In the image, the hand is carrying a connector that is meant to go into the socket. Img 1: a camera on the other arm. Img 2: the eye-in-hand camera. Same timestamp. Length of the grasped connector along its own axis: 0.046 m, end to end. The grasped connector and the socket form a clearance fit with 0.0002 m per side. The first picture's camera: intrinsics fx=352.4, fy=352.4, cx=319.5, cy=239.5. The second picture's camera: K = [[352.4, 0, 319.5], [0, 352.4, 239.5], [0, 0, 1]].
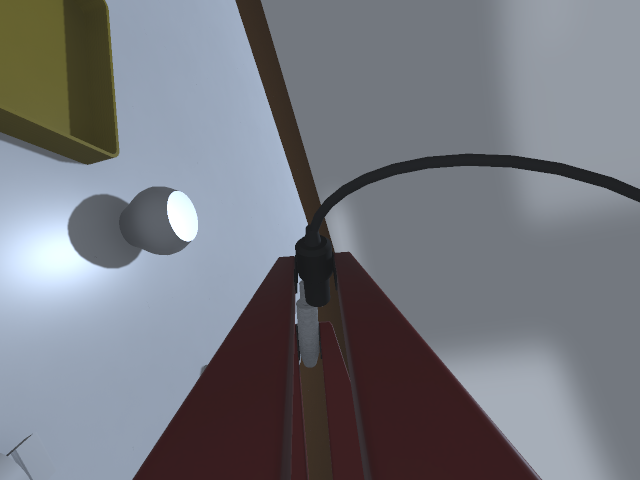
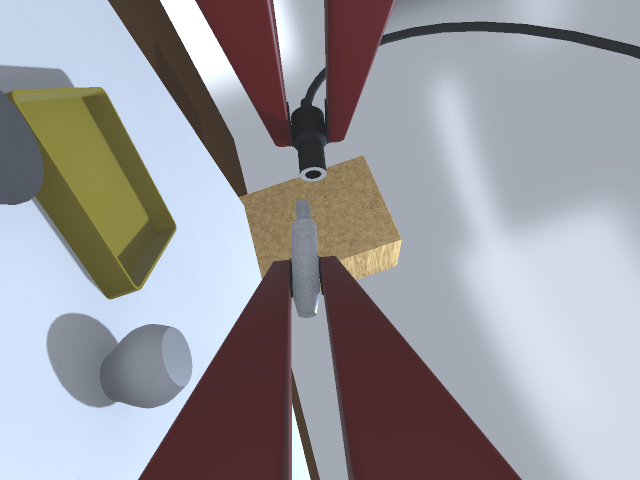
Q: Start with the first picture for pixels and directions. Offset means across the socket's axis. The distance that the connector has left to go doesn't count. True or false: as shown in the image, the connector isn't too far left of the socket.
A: False
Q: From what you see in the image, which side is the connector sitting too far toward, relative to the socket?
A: The left
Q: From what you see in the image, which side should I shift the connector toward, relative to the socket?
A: The right
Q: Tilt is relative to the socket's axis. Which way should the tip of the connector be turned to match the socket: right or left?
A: Left
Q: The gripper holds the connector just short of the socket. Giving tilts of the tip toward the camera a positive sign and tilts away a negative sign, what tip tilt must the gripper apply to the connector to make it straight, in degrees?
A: +11°
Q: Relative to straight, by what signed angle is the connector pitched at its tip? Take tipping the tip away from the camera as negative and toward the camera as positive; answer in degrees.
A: -11°
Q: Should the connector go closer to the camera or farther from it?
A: Closer
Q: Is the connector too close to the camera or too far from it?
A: Too far
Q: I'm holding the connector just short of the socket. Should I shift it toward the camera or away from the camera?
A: I should shift it toward the camera.
